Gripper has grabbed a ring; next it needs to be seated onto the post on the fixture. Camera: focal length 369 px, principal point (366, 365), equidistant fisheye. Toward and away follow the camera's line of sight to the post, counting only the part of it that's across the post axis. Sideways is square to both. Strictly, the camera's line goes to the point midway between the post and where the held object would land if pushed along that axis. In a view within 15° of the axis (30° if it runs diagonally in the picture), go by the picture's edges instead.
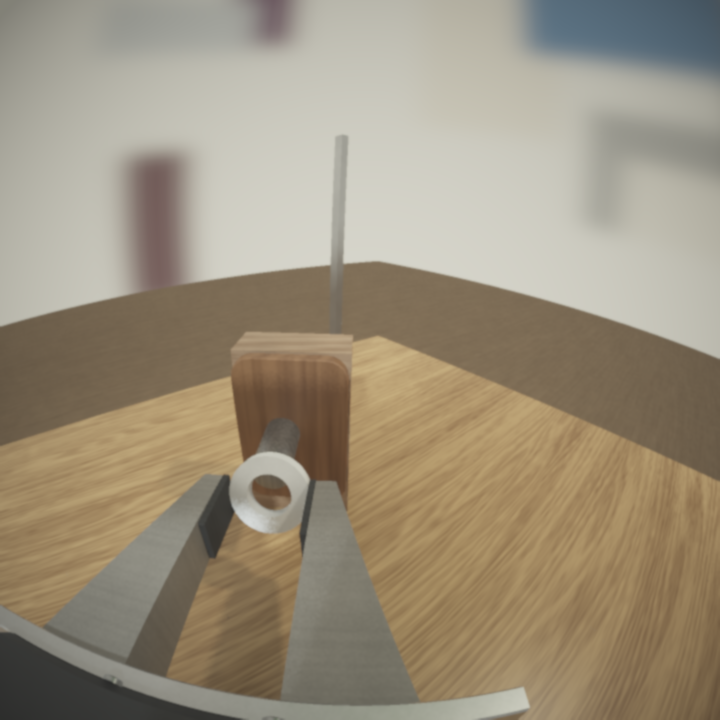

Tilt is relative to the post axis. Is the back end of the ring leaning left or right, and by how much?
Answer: Left, 6°
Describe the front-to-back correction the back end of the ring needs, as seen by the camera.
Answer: Leaning away from the camera
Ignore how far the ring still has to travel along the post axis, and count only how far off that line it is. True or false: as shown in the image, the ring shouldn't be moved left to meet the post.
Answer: False
